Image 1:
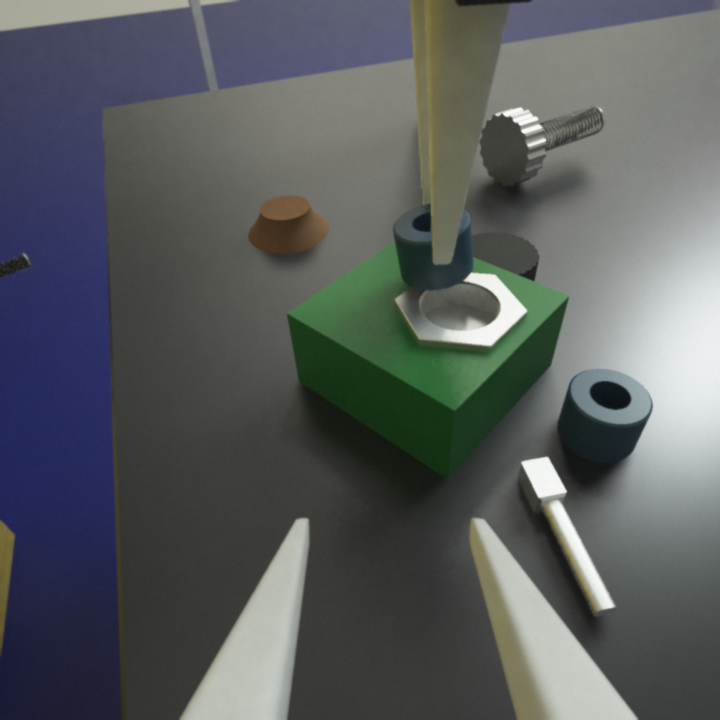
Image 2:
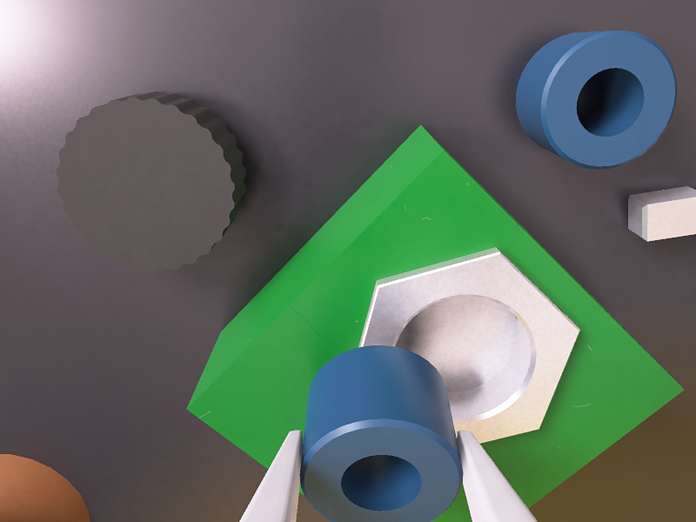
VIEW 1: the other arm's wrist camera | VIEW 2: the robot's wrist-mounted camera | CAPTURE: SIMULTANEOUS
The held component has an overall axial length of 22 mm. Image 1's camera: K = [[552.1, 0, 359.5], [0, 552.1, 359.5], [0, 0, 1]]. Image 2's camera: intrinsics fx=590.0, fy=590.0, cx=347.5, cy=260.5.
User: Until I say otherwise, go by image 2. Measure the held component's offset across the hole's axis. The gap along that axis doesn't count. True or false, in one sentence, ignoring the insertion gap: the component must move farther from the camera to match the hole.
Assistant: False, it must not move farther from the camera.
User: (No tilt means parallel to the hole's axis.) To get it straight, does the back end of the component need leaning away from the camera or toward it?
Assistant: Toward the camera
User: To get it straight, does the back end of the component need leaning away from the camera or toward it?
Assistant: Toward the camera
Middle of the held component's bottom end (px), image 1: [436, 268]
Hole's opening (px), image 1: [459, 304]
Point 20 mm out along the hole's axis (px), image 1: [463, 262]
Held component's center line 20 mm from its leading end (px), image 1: [431, 226]
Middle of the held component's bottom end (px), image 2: [377, 401]
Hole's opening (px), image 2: [462, 361]
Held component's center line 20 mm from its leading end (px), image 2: [380, 473]
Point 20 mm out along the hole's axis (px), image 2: [481, 413]
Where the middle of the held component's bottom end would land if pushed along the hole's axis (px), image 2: [376, 389]
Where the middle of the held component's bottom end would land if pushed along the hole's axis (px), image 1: [436, 277]
